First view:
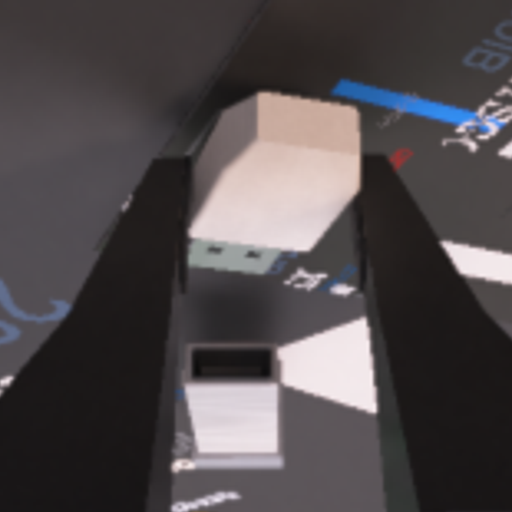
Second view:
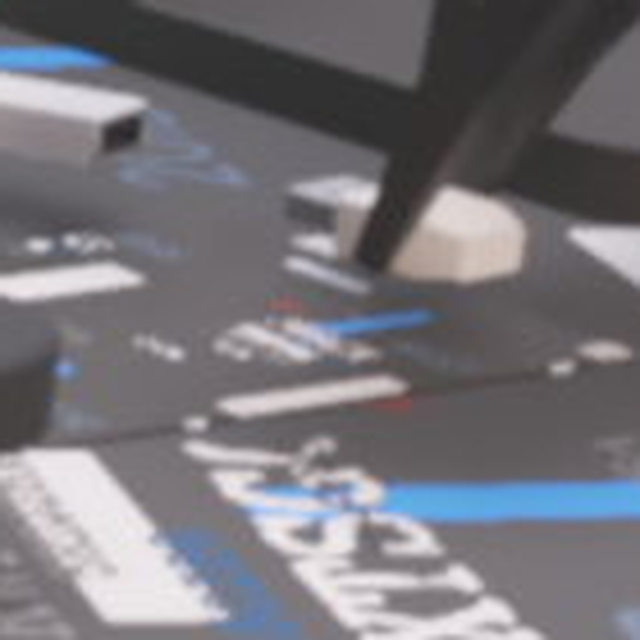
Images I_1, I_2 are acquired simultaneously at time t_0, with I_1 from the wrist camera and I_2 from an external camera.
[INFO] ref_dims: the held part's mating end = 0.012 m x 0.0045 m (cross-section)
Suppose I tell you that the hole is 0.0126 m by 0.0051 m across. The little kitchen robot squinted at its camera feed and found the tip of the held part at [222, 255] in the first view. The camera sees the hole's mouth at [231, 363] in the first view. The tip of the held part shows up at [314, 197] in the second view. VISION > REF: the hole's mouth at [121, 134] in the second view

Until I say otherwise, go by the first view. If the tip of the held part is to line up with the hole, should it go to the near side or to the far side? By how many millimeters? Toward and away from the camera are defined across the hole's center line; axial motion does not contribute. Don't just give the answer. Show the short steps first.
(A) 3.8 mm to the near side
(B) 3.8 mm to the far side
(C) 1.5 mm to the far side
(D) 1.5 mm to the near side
The first view: tip at [222, 255], hole at [231, 363]
The second view: tip at [314, 197], hole at [121, 134]
Let g be the gap along the axis, d the offset away from the first view's camera, and s the offset to the right in the first view
s ≈ 0.2 mm
In the first view it looks 14.6 mm out along the axis: 0.34 g + 0.94 d = 14.6
In the second view it looks 29.3 mm out along the axis: 0.89 g + 0.16 d - 0.43 s = 29.3
Solving: g = 32.3 mm, d = 3.8 mm
Answer: A

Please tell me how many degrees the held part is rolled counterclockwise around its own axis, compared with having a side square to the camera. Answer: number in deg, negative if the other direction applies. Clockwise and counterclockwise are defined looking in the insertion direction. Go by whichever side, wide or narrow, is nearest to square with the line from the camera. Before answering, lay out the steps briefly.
Across its tip, its midline runs from [179, 249] to [264, 260]
Square to the camera, that would run from [185, 230] to [259, 279]
So it's rolled about 30° counterclockwise
Answer: 30

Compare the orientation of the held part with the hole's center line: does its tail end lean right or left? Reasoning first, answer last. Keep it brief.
Tip at [222, 255]
30 mm back along its center line: [295, 144]
If it were straight, that would be at [211, 139]
The difference has a component of 83.2 px right
At about 8.94 px/mm, that's 83.2 / 8.94 = 9.3 mm
Its tail end leans asin(9.3 / 30) = 18° that way, so its tip points left
Answer: Right
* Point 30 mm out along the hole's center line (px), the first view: [224, 288]
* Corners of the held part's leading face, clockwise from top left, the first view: [179, 234], [264, 245], [264, 275], [178, 265]
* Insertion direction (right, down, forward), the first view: [0.02, 0.50, 0.87]
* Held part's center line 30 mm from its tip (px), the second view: [467, 245]
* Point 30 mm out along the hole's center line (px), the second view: [302, 167]
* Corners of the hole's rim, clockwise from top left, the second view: [101, 124], [143, 110], [140, 144], [98, 159]
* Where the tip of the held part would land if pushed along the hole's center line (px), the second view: [118, 160]
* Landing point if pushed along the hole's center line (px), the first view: [230, 340]

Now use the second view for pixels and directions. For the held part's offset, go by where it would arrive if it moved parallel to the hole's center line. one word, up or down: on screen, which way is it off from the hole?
down

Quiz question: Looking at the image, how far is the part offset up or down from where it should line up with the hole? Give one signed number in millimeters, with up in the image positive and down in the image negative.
-3.7 mm
